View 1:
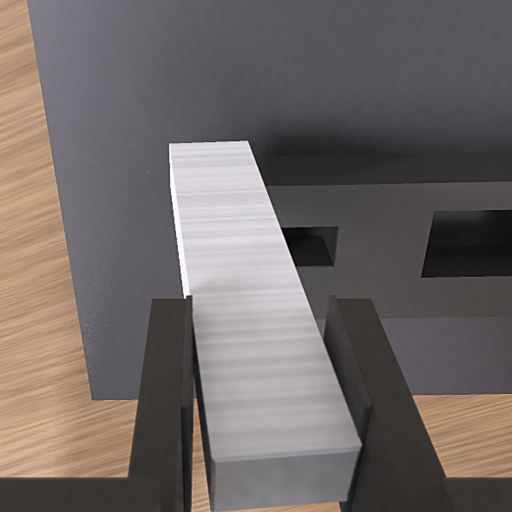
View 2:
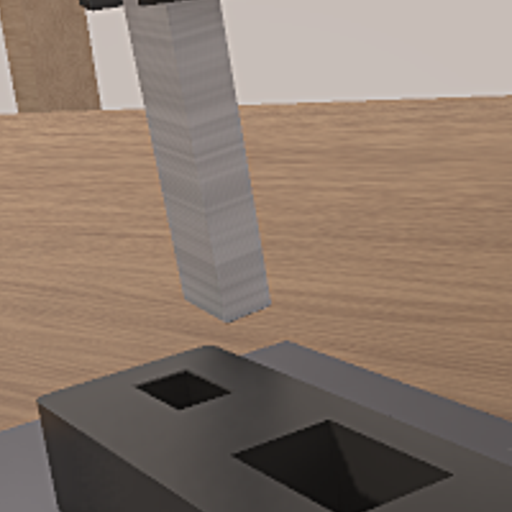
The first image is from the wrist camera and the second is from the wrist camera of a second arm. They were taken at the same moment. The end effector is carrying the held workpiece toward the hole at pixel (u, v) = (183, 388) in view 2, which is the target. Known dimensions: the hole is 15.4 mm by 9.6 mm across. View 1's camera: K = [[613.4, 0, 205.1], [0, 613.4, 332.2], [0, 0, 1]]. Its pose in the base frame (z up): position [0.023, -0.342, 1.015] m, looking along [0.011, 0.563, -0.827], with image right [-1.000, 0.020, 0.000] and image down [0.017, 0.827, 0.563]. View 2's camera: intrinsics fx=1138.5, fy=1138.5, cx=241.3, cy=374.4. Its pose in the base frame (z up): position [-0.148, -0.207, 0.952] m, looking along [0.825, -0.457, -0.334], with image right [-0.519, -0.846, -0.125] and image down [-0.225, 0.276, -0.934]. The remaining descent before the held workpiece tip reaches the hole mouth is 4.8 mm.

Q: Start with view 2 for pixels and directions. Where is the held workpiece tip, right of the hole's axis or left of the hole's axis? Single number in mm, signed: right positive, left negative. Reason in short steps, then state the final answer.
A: Tip at [227, 304], hole at [183, 388]
Gap along the axis ≈ 4.8 mm
Pushed straight in, it lands at [230, 329]
Its miss has a component of 55.4 px right
Scale that way ≈ 5.94 px/mm
Offset = 55.4 / 5.94 = 9.3 mm
=> 9.3

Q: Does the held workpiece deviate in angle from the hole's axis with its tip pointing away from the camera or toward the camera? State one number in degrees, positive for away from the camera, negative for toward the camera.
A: 8

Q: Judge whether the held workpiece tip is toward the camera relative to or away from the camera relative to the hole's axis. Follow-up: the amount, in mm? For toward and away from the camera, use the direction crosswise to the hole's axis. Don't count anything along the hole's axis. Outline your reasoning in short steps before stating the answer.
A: View 2: tip at [227, 304], hole at [183, 388]
View 1: tip at [208, 164], hole at [301, 247]
Let g be the gap along the axis, d the offset away from view 2's camera, and s the offset to the right in view 2
s ≈ 9.3 mm
In view 2 it looks 13.8 mm out along the axis: 0.94 g + 0.34 d - 0.01 s = 13.8
In view 1 it looks -21.0 mm out along the axis: 0.46 g - 0.63 d - 0.62 s = -21.0
Solving: g = 4.8 mm, d = 27.7 mm
=> away, 27.7 mm

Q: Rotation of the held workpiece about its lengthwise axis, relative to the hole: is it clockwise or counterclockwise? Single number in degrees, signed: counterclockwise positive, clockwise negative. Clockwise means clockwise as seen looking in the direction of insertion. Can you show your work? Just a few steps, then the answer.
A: Across its tip, its midline runs from [205, 313] to [249, 295]
Matched to the hole, that would run from [205, 313] to [248, 295]
So it's rolled about 1° clockwise
=> -1
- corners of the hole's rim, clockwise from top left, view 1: [267, 228], [337, 227], [333, 266], [265, 267]
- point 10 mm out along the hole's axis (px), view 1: [307, 269]
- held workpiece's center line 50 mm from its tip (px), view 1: [246, 325]
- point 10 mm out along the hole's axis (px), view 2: [173, 328]
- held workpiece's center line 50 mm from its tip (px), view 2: [173, 19]
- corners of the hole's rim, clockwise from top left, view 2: [134, 385], [186, 369], [234, 391], [179, 409]
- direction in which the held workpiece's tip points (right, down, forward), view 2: [0.16, 0.87, 0.46]
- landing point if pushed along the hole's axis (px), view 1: [208, 156]
